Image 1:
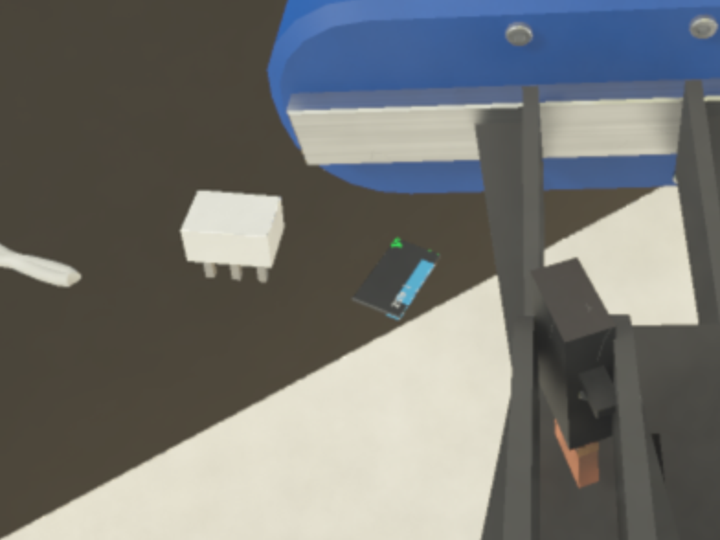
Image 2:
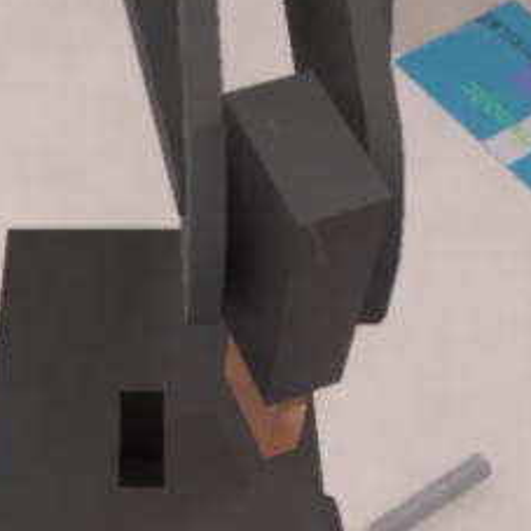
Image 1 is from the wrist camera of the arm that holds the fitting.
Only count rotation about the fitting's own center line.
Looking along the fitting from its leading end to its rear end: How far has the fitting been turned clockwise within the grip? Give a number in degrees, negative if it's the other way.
21
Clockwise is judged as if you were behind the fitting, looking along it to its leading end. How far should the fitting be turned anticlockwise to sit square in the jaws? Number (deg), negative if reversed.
-21
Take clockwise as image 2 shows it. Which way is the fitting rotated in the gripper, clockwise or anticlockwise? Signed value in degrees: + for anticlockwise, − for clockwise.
21
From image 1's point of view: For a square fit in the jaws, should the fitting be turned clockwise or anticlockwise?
clockwise
